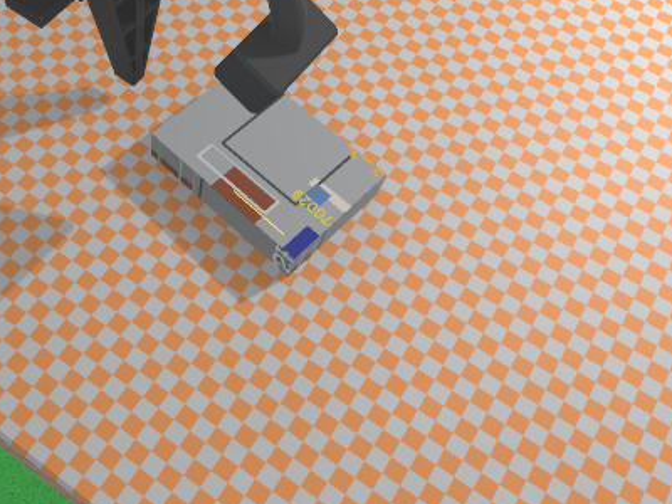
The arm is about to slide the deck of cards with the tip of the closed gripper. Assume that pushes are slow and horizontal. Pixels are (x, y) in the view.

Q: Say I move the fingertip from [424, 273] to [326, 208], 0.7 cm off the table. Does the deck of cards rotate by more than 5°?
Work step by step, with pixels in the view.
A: In the view, it goes mostly left.
The center of mass is at [265, 163].
The push's line passes through the center of mass.
Pushing left, through the center of mass, slides it with almost no turn.
Answer: No
